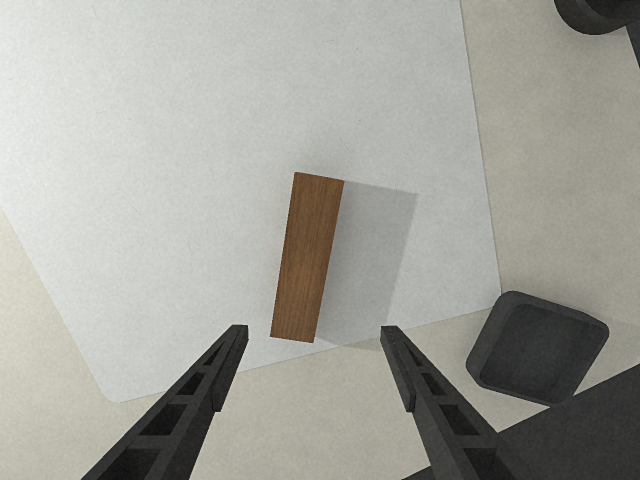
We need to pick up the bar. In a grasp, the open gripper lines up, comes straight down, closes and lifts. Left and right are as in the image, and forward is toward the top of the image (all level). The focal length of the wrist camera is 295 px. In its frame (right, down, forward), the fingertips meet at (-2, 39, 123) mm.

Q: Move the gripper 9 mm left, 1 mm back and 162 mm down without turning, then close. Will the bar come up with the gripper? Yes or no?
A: Yes

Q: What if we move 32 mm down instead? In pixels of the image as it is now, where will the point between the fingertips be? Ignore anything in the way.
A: (315, 299)

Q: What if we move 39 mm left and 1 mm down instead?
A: (222, 331)

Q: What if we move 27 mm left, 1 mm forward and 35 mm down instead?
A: (263, 295)

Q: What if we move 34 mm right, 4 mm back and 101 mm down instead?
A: (360, 265)

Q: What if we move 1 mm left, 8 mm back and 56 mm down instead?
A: (313, 295)

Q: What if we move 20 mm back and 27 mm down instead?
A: (315, 339)

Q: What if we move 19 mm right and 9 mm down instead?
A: (356, 321)

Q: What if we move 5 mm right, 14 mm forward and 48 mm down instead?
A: (324, 264)
